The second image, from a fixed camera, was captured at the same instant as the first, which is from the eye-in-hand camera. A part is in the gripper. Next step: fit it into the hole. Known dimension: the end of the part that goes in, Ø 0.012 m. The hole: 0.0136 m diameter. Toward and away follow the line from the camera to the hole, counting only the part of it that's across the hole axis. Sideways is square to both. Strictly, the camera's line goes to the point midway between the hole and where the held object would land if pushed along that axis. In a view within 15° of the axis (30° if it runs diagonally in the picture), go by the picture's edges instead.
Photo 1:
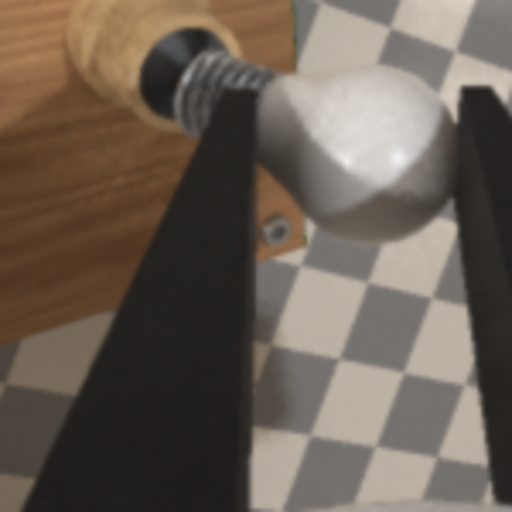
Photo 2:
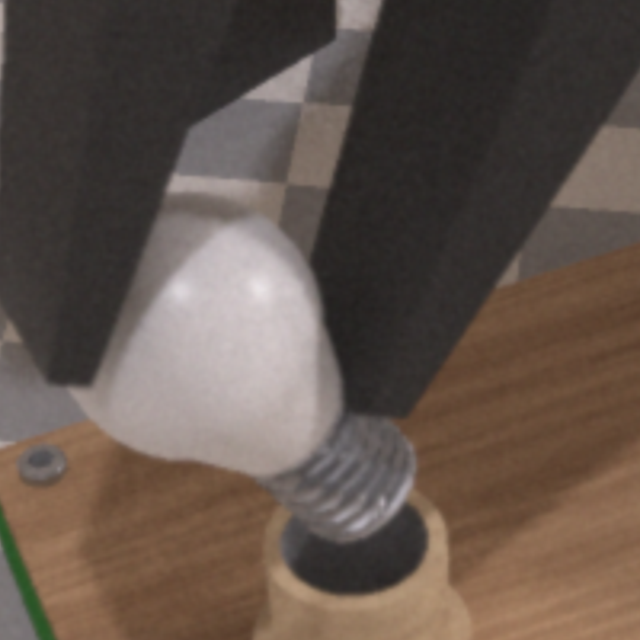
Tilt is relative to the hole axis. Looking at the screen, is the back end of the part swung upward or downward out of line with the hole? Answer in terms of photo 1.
upward

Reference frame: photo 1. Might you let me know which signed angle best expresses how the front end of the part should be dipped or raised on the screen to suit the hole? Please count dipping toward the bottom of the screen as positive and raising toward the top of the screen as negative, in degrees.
-19°

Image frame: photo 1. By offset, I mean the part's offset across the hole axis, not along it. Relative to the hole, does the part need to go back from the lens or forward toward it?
Back from the lens, 1.1 mm.

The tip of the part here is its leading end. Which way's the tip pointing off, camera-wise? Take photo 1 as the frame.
Toward the camera.

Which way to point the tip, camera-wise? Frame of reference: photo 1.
Away from the camera.
